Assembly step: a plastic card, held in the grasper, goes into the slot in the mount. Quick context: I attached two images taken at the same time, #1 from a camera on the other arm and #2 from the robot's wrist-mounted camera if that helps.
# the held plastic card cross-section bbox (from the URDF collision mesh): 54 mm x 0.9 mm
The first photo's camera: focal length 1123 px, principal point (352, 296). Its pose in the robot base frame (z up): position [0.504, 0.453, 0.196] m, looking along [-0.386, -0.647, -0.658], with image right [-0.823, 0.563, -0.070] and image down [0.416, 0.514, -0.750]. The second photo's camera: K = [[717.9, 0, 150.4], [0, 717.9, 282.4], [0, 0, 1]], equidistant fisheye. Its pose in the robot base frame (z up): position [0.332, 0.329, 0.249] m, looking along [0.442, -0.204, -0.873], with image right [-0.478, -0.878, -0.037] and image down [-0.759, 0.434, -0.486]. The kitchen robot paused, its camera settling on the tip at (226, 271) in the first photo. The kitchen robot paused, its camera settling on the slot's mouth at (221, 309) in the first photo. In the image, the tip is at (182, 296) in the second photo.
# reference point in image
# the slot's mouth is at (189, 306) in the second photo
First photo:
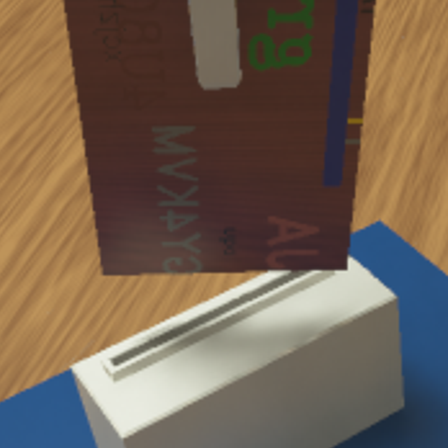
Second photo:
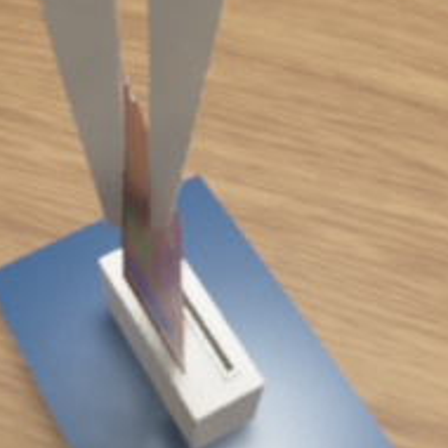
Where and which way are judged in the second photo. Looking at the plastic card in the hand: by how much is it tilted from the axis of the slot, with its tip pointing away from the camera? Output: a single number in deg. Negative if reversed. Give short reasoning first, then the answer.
Tip at (182, 296)
50 mm back along its center line: (154, 232)
If it were straight, that would be at (182, 210)
The difference has a component of 20.5 px nearer to the camera
At about 3.05 px/mm, that's 20.5 / 3.05 = 6.7 mm
Its top leans asin(6.7 / 50) = 8° that way, so its tip points further from the camera
So: 8
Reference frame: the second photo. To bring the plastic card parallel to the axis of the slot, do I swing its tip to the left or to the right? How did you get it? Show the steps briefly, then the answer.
Tip at (182, 296)
50 mm back along its center line: (154, 232)
If it were straight, that would be at (182, 210)
The difference has a component of 27.9 px to the left
At about 3.68 px/mm, that's 27.9 / 3.68 = 7.6 mm
Its top leans asin(7.6 / 50) = 9° that way, so its tip points to the right
So: left
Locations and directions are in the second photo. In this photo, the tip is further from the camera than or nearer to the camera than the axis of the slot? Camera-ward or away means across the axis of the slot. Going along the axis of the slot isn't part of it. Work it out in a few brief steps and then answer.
The second photo: tip at (182, 296), slot at (189, 306)
The first photo: tip at (226, 271), slot at (221, 309)
Let g be the gap along the axis, d the offset away from the second photo's camera, and s the offset to the right in the second photo
s ≈ -2.6 mm
In the second photo it looks 3.3 mm out along the axis: 0.46 g + 0.89 d + 0.01 s = 3.3
In the first photo it looks 8.0 mm out along the axis: 0.76 g + 0.1 d + 0.65 s = 8.0
Solving: g = 13.2 mm, d = -3.1 mm
So: nearer
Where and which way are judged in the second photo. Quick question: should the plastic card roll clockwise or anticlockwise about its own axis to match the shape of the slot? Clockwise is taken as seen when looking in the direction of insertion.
anticlockwise
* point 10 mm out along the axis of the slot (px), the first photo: (215, 276)
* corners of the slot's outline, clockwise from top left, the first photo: (109, 358), (319, 257), (325, 263), (114, 366)
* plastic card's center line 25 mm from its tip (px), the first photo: (225, 191)
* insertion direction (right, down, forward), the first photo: [0.07, 0.75, 0.66]
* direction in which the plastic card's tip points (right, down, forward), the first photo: [-0.07, 0.65, 0.76]
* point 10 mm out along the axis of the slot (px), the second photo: (190, 292)
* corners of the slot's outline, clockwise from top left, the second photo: (148, 249), (155, 245), (235, 368), (227, 372)
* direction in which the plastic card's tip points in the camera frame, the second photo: [0.19, 0.36, 0.91]
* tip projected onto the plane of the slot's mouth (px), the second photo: (182, 314)
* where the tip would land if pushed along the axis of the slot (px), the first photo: (234, 315)
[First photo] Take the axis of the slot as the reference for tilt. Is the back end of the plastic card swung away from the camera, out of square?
No
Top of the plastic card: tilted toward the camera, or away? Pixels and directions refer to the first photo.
Toward
